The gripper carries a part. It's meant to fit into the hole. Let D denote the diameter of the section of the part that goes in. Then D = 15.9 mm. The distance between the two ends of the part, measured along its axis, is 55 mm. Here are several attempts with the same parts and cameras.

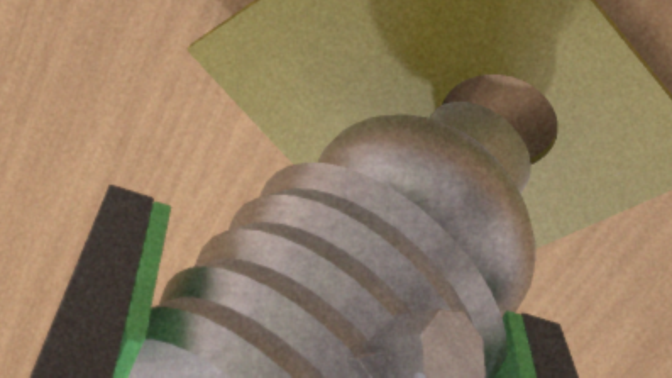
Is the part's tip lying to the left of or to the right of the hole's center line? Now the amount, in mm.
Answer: Left, 1.9 mm

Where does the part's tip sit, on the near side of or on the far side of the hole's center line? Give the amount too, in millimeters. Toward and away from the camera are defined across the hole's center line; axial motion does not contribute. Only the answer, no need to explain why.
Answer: Far side, 1.6 mm

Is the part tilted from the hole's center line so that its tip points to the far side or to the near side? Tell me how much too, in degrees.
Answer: Near side, 6°

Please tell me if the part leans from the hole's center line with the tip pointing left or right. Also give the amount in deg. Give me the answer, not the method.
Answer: Right, 20°

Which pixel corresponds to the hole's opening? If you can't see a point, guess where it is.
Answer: [498, 123]

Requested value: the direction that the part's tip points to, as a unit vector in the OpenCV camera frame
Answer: [0.57, -0.44, 0.69]

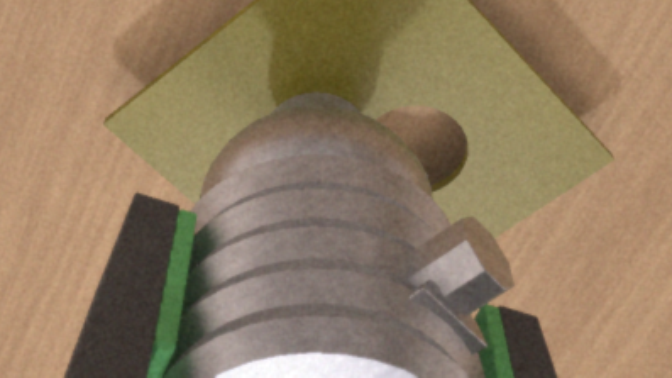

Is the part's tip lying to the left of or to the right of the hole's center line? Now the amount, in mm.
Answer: Left, 14.4 mm

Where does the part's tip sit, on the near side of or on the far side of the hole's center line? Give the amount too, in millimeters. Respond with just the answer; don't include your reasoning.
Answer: Near side, 6.7 mm

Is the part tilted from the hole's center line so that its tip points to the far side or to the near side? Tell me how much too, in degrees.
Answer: 0°

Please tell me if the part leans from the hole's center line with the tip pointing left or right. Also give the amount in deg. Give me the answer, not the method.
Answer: 0°

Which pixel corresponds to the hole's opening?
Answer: [413, 151]

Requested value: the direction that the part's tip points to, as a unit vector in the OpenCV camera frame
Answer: [0.00, -0.40, 0.92]

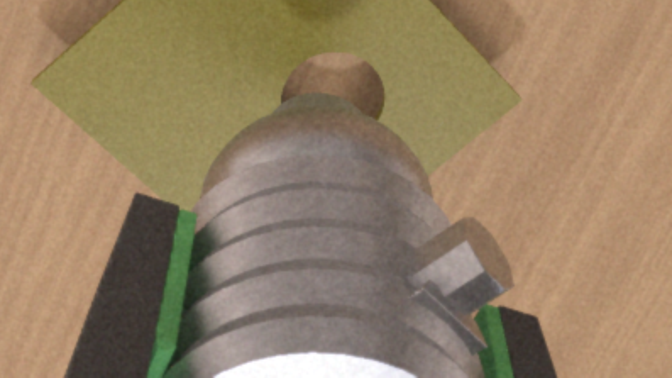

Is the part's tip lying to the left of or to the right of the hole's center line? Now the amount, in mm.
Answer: Left, 3.4 mm

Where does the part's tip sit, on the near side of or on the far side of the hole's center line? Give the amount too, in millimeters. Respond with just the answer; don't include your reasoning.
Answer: Near side, 1.6 mm

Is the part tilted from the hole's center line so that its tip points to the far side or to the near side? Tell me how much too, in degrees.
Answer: Near side, 5°

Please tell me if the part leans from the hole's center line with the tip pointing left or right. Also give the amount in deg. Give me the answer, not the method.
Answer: Right, 5°

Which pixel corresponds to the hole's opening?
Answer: [333, 99]

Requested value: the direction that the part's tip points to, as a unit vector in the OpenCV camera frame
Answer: [0.00, -0.40, 0.92]

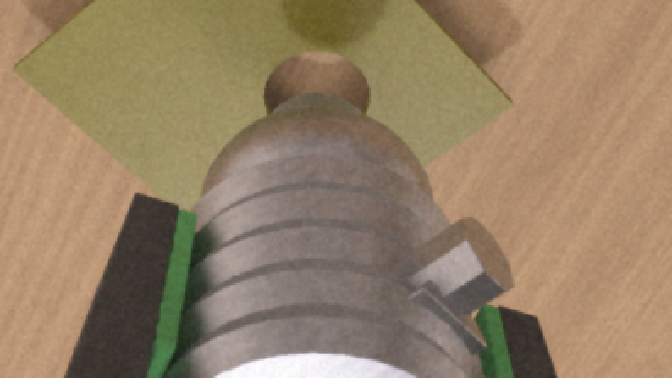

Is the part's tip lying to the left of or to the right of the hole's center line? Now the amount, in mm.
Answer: 0.0 mm

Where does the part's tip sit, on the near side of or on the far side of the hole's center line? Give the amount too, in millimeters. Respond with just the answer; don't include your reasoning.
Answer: 0.0 mm

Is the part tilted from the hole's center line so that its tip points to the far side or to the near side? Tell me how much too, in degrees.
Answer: 0°

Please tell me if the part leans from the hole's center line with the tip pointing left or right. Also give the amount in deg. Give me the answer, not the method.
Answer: 0°

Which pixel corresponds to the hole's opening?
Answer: [316, 97]

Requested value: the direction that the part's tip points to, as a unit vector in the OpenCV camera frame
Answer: [0.00, -0.40, 0.92]

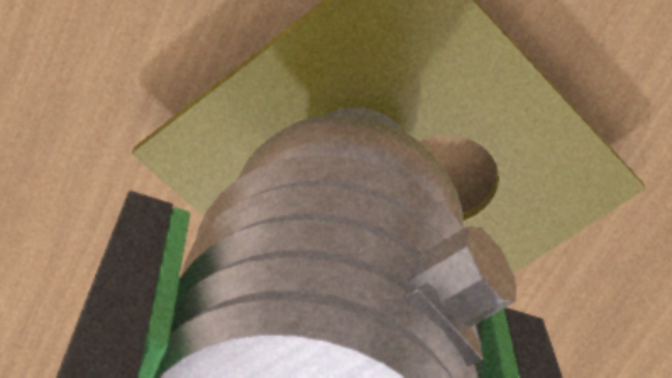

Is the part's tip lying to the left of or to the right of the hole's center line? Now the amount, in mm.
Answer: Left, 12.0 mm

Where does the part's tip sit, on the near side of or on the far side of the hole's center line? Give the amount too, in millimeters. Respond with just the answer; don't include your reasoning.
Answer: Near side, 8.0 mm

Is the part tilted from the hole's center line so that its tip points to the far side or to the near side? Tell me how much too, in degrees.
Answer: Far side, 5°

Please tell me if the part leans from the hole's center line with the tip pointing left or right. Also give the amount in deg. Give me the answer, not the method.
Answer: Right, 8°

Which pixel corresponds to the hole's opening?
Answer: [443, 180]

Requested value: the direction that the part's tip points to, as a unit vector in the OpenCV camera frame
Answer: [0.14, -0.34, 0.93]

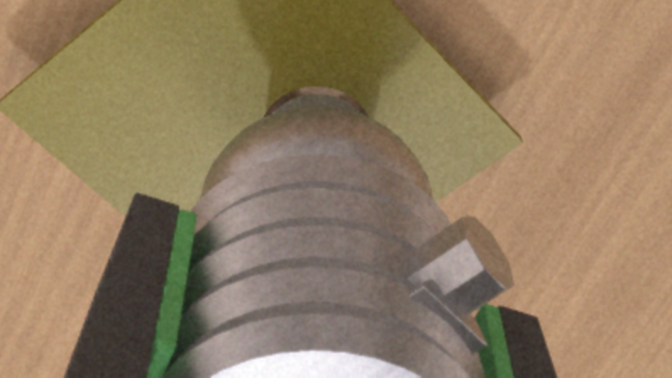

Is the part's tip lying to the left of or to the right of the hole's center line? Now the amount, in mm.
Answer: Right, 0.1 mm

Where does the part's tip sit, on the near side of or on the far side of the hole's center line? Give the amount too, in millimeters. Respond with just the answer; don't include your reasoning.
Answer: Near side, 0.3 mm

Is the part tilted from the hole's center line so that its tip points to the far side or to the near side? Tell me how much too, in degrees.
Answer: 0°

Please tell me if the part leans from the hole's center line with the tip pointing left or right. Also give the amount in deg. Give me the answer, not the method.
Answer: 0°

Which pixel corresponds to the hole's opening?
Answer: [316, 134]

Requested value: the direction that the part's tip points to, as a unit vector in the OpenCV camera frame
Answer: [0.00, -0.40, 0.92]

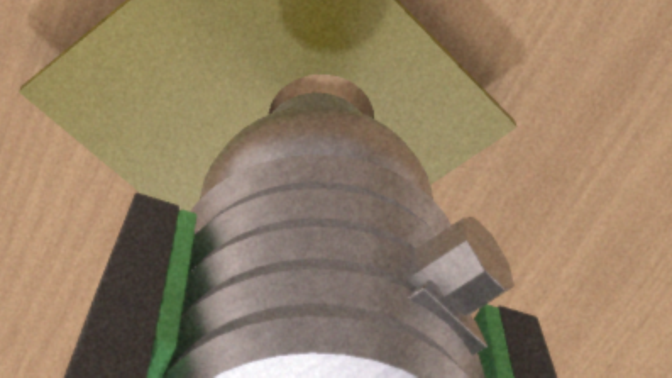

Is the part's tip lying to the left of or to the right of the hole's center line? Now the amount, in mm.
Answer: Left, 0.7 mm

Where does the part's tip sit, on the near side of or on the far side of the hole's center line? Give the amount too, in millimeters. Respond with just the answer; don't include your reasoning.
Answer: Near side, 3.9 mm

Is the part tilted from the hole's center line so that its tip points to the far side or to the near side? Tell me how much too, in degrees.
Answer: Far side, 2°

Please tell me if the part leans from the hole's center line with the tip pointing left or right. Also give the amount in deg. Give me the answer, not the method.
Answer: 0°

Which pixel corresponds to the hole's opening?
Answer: [321, 118]

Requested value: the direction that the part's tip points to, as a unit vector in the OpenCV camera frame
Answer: [0.00, -0.40, 0.92]

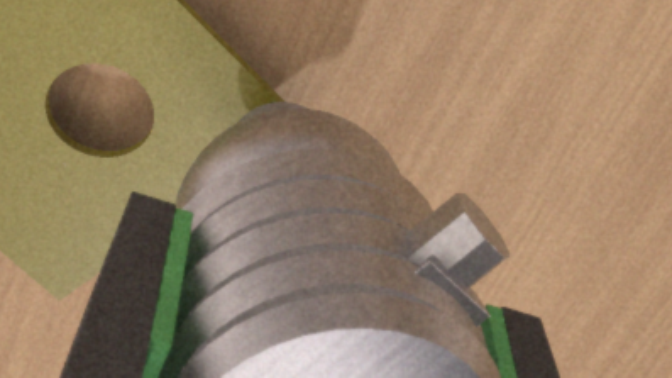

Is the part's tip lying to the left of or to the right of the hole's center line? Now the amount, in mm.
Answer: Right, 26.9 mm

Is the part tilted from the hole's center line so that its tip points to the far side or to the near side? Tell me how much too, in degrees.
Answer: Far side, 6°

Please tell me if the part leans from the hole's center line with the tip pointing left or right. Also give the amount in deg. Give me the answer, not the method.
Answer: Left, 10°

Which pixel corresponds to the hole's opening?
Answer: [99, 111]

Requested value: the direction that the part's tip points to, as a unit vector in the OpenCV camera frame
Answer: [-0.14, -0.34, 0.93]
